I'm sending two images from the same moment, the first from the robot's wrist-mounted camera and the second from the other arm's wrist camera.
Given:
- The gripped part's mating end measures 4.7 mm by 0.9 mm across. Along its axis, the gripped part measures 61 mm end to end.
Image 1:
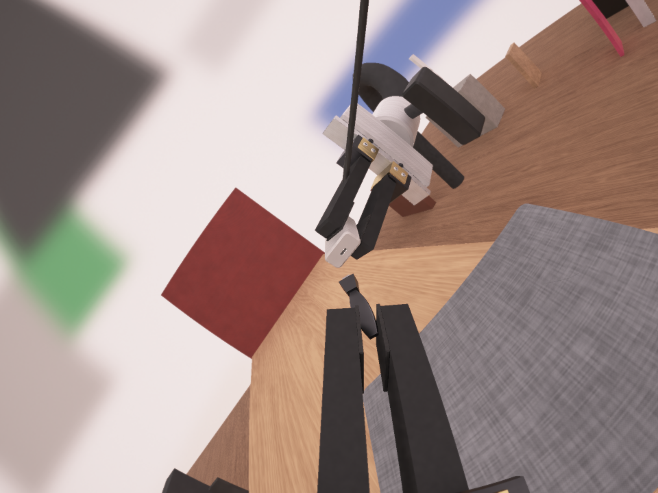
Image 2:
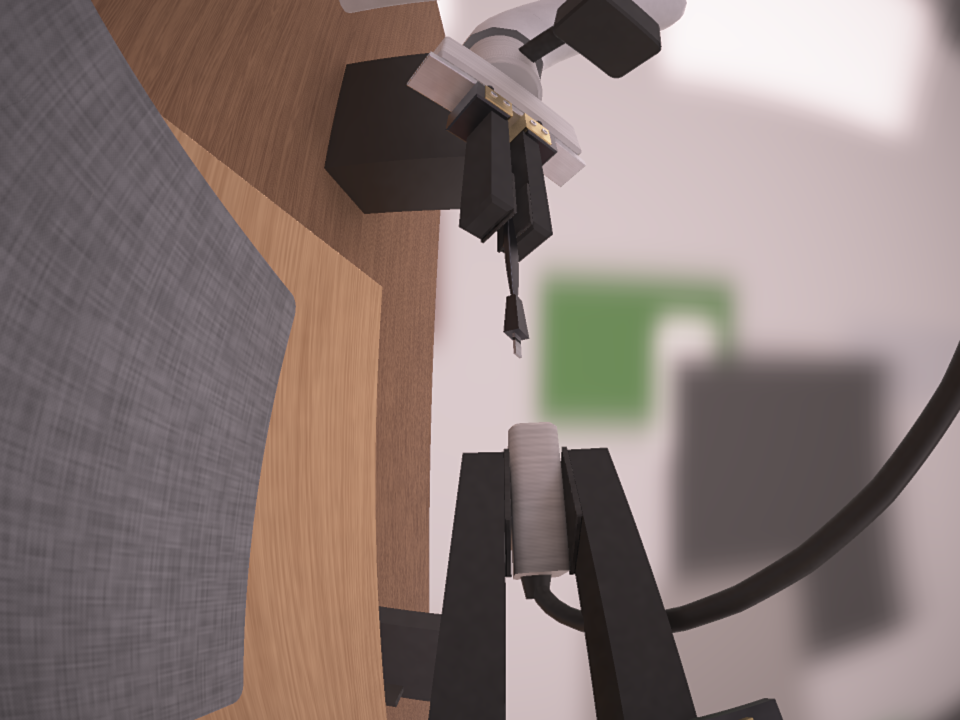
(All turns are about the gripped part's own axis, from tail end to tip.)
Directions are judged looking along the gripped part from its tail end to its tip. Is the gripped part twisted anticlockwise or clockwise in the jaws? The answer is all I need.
anticlockwise
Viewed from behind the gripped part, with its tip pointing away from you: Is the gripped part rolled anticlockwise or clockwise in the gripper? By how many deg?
anticlockwise, 25°
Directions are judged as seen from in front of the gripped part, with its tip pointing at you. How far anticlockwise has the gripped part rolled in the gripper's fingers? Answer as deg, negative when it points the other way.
-25
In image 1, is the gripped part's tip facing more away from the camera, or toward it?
away
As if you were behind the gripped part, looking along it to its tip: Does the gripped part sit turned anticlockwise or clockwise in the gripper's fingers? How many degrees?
anticlockwise, 25°
